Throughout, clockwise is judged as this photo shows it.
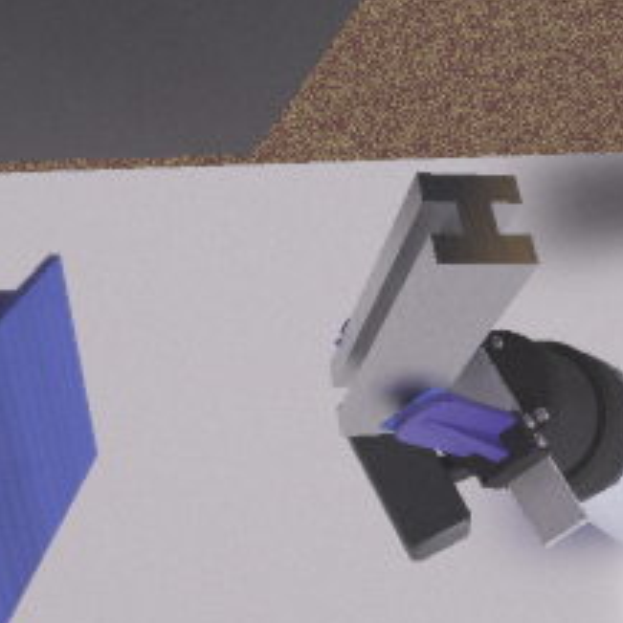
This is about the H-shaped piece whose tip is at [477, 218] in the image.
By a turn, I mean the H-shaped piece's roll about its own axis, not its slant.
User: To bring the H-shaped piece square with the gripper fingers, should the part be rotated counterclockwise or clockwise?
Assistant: Counterclockwise

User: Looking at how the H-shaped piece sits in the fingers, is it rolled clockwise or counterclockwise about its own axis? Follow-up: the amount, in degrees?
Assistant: Clockwise, 16°

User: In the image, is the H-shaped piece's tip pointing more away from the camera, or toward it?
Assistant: Toward
